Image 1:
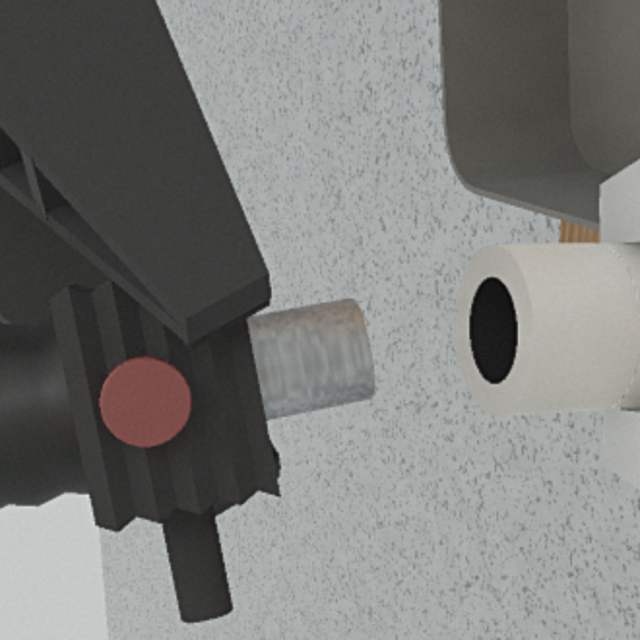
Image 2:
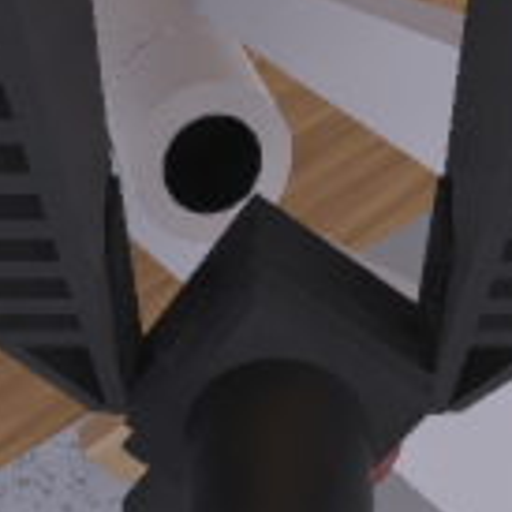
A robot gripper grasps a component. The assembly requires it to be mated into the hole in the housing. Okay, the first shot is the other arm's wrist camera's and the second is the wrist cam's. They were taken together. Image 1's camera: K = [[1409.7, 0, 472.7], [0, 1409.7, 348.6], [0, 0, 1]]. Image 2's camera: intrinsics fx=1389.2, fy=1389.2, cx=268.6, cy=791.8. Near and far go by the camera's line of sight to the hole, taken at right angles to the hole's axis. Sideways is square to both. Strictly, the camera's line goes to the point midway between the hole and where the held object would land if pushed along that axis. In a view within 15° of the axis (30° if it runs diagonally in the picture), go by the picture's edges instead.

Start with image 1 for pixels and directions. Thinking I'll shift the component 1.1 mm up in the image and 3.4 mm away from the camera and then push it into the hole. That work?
No. Tilt the component's back end 9° up in the image and 13° toward the camera, pivoting on its tip. Then make that move, and push it straight in.
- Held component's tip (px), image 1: (363, 347)
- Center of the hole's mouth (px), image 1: (492, 330)
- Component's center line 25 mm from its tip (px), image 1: (45, 410)
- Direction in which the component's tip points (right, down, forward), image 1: [0.96, -0.19, 0.22]
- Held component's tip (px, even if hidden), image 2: (276, 270)
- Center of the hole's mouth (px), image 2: (212, 165)
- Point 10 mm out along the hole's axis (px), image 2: (240, 222)
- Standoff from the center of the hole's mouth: 13.5 mm
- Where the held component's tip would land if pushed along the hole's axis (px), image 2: (236, 191)
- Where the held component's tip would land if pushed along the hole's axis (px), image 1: (511, 342)
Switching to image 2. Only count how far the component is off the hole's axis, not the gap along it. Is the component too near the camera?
No
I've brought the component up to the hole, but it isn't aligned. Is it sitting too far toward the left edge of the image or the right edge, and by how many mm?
The right edge, 0.9 mm
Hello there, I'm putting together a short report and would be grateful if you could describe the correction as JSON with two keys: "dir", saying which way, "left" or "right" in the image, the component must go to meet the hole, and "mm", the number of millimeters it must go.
{"dir": "left", "mm": 0.9}
